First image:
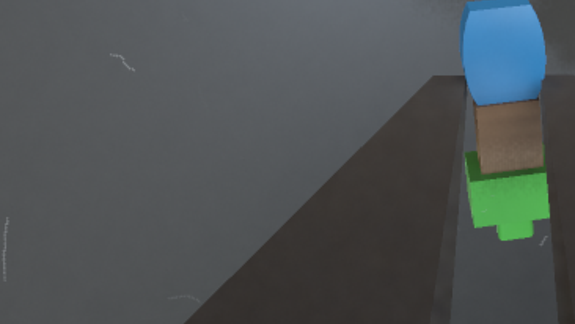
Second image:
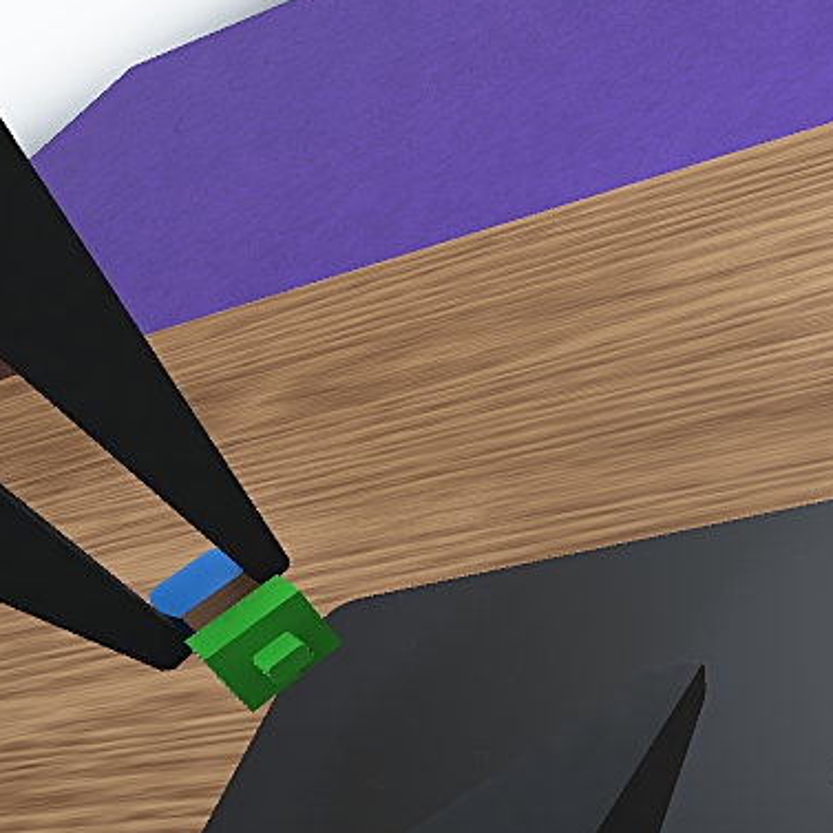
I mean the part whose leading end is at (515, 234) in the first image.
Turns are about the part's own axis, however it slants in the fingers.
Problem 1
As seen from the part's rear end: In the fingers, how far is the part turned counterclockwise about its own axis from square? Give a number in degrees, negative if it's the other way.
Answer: 7.8
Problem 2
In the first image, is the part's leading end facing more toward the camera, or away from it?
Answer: Away
